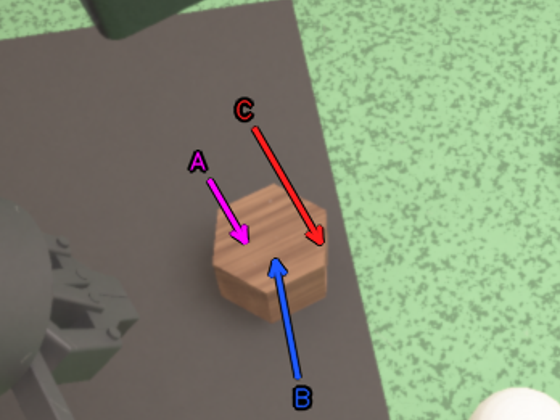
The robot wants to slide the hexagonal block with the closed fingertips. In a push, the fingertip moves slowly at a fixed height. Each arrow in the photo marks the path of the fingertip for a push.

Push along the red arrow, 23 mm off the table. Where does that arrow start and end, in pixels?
From (254, 129) to (320, 242)

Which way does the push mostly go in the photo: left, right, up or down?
down

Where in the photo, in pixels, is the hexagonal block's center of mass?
(273, 253)

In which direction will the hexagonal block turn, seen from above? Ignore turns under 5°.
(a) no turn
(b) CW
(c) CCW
b
